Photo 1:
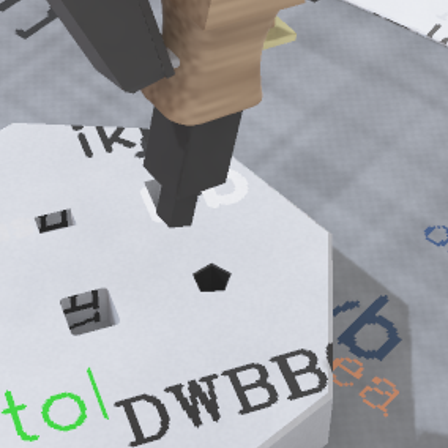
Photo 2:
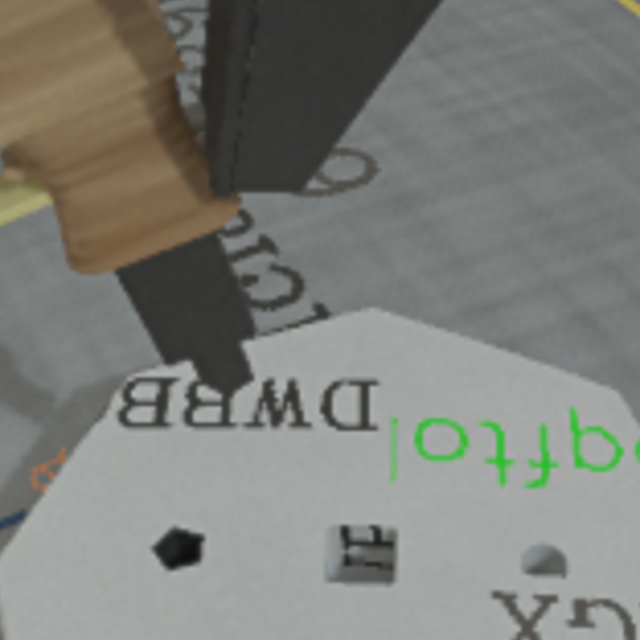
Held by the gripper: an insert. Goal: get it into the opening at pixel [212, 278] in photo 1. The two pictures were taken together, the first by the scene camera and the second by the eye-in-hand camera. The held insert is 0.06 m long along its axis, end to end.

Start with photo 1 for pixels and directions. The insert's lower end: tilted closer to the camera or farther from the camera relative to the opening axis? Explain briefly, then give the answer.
Lower end at [175, 216]
30 mm back along its center line: [207, 65]
If it were straight, that would be at [172, 76]
The difference has a component of 14.1 px farther from the camera
At about 4.59 px/mm, that's 14.1 / 4.59 = 3.1 mm
Its tail end leans asin(3.1 / 30) = 6° that way, so its lower end points closer to the camera
Final answer: closer
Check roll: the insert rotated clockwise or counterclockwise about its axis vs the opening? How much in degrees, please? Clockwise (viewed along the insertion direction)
counterclockwise, 17 deg
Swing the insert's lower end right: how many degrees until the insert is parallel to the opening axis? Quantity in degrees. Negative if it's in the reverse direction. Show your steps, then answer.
Lower end at [175, 216]
30 mm back along its center line: [207, 65]
If it were straight, that would be at [172, 76]
The difference has a component of 35.1 px right
At about 6.88 px/mm, that's 35.1 / 6.88 = 5.1 mm
Its tail end leans asin(5.1 / 30) = 10° that way, so its lower end points left
Final answer: 10
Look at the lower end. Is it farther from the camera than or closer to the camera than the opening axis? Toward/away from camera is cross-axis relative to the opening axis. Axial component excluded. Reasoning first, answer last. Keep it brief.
Photo 1: lower end at [175, 216], opening at [212, 278]
Photo 2: lower end at [229, 377], opening at [179, 548]
Let g be the gap along the axis, d the offset away from photo 1's camera, and s the offset to the right in photo 1
s ≈ -6.1 mm
In photo 1 it looks 9.9 mm out along the axis: 0.64 g + 0.76 d + 0.01 s = 9.9
In photo 2 it looks 17.4 mm out along the axis: 0.59 g - 0.66 d + 0.47 s = 17.4
Solving: g = 25.2 mm, d = -8.1 mm
Final answer: closer
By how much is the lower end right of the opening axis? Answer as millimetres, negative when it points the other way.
-6.1
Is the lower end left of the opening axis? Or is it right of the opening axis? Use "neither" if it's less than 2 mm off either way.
left
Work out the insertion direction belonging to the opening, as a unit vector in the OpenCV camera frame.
[-0.02, 0.66, 0.75]
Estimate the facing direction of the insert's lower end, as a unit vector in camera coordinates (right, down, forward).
[-0.19, 0.72, 0.67]
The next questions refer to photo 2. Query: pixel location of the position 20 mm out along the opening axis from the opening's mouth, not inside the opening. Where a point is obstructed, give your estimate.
[155, 446]
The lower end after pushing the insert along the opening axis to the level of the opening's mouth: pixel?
[250, 512]
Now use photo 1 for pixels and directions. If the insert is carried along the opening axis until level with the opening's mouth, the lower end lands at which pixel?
[177, 314]
